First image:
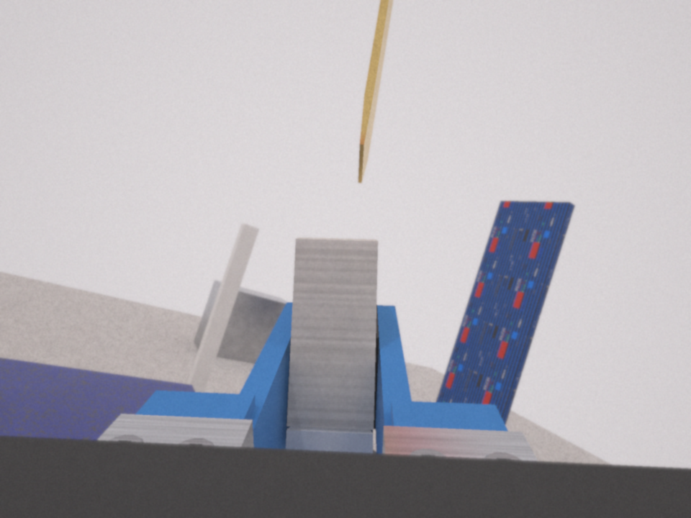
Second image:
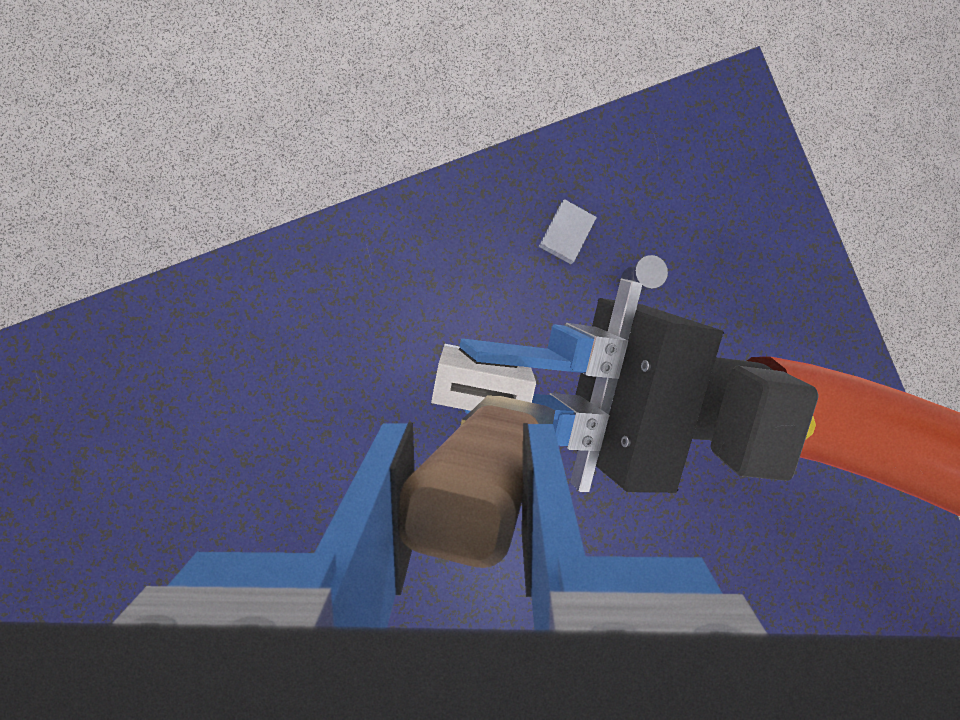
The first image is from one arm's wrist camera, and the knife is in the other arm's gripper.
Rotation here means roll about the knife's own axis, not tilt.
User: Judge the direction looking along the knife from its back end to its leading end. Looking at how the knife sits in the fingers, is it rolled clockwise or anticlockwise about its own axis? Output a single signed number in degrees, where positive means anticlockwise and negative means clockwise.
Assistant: -11
